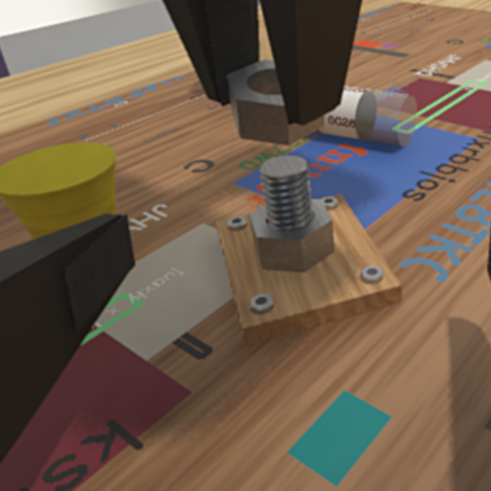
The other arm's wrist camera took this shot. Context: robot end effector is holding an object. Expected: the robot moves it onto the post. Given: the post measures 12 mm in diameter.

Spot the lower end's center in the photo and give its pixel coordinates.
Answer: x=277, y=120

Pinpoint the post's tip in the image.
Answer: x=283, y=165

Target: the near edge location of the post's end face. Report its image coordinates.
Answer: x=284, y=175

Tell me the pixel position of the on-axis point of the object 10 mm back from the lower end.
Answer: x=275, y=82

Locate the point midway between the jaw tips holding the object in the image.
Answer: x=273, y=106

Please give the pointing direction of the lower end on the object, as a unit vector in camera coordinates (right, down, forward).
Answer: [-0.06, 0.77, 0.63]

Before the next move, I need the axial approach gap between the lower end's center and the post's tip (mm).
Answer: 11.8

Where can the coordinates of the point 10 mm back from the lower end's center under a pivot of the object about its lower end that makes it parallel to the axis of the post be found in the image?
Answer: x=272, y=79

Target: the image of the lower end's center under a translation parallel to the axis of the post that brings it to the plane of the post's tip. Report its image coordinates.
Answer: x=283, y=165

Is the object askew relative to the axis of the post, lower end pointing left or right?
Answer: Left

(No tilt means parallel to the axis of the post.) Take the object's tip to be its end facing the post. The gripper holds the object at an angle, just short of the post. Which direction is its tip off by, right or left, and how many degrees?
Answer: Left, 3 degrees

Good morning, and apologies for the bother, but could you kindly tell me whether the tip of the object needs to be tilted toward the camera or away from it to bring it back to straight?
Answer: Toward

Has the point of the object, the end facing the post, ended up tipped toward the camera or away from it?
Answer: Away from it
